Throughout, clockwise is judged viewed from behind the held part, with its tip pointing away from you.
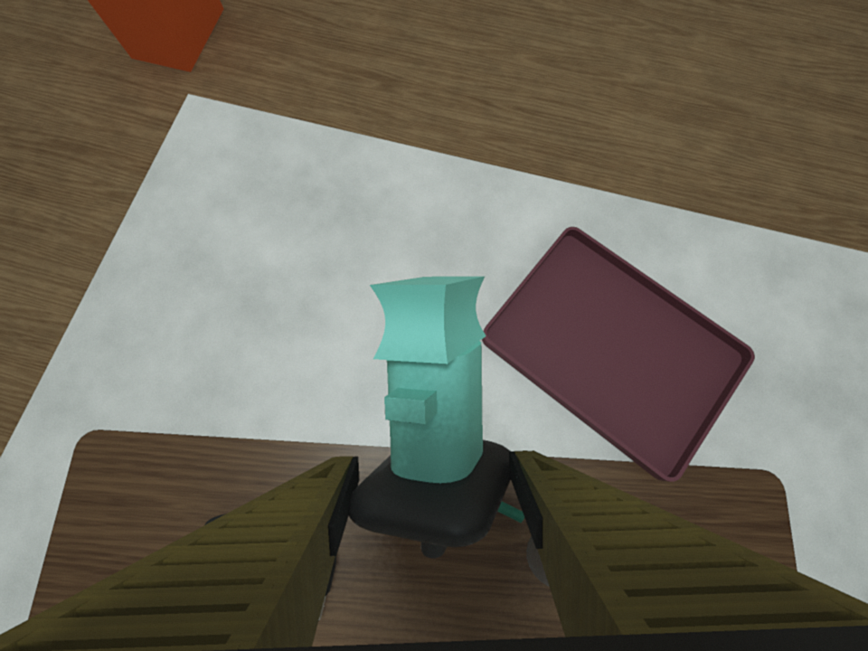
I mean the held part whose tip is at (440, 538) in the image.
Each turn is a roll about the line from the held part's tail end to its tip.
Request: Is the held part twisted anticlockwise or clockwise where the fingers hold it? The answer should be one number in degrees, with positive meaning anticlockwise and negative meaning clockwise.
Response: -21
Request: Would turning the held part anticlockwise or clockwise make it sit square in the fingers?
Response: Anticlockwise
